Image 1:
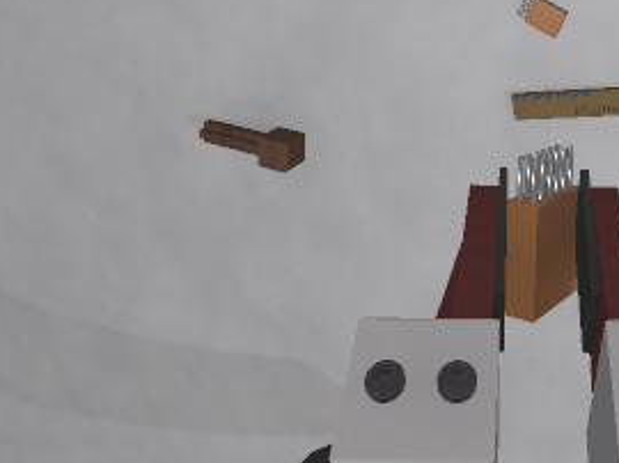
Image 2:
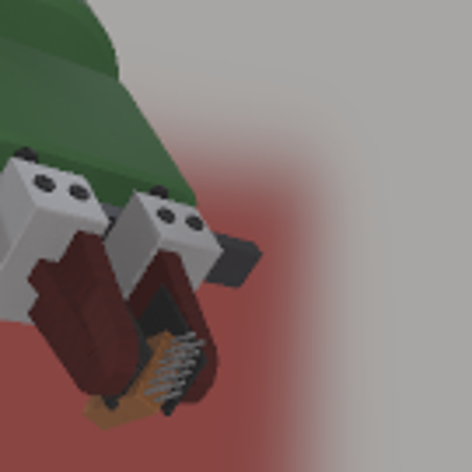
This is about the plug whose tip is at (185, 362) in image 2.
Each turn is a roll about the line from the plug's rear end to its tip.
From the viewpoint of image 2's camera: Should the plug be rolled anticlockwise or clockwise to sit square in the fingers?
Anticlockwise
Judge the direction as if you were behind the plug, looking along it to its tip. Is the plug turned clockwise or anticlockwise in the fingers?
Anticlockwise
